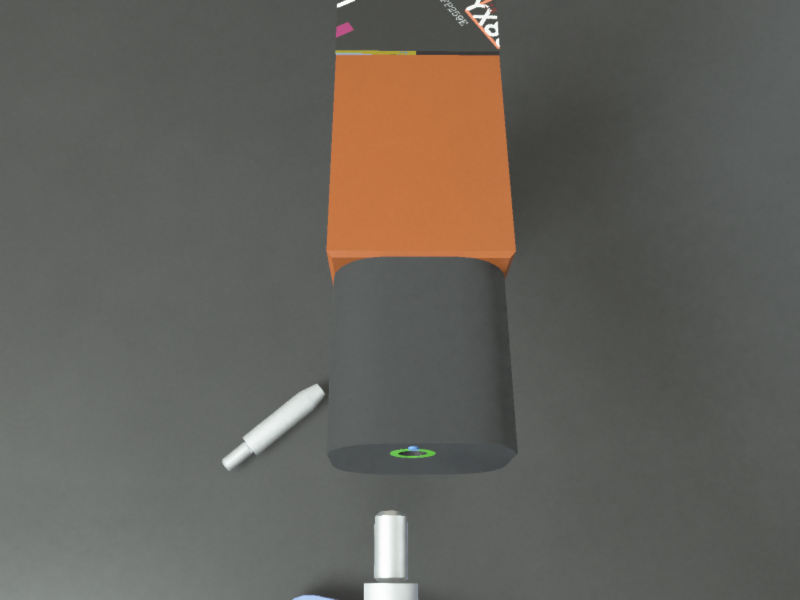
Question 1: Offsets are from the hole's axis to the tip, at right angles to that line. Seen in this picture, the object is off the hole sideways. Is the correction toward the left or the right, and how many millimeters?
Toward the right, 4 mm

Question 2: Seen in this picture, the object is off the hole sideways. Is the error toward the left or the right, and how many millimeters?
Toward the left, 4 mm

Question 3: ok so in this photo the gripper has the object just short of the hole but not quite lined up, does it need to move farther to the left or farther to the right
farther to the right

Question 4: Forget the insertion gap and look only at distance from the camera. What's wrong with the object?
Too close to the camera.
